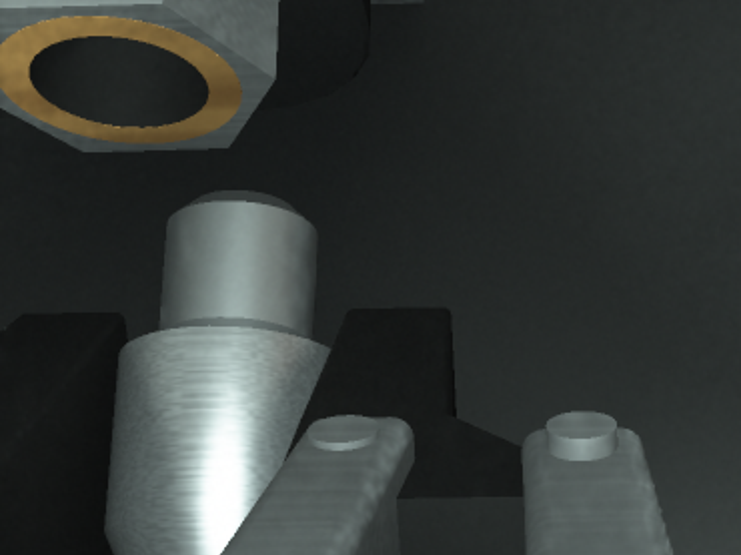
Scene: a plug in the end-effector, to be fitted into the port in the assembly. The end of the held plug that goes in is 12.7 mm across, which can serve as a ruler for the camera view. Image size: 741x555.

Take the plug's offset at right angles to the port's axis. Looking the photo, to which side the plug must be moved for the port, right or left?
Left

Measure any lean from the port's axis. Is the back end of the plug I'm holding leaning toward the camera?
No.

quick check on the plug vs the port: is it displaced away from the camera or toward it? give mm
away from the camera, 12.9 mm

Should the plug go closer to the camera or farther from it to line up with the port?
Closer

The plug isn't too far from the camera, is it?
Yes, it is.
